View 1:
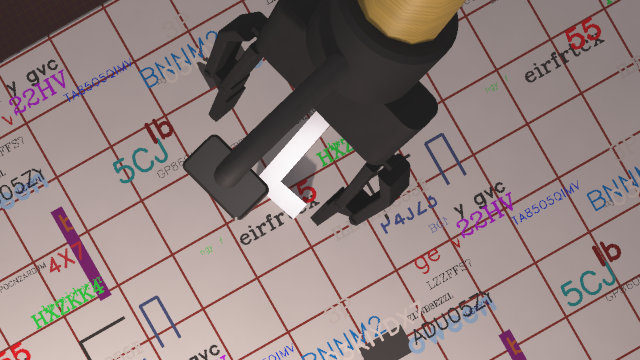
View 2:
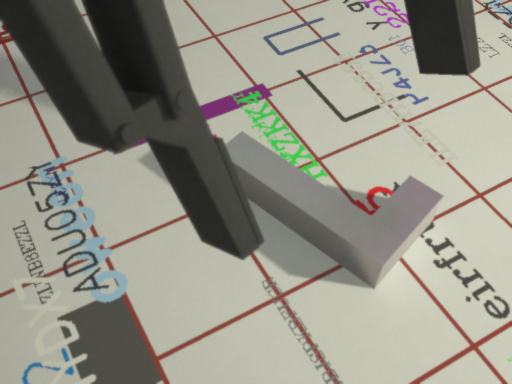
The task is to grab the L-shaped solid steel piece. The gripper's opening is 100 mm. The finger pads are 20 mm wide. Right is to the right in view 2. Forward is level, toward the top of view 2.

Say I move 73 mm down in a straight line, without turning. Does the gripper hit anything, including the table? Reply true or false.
true
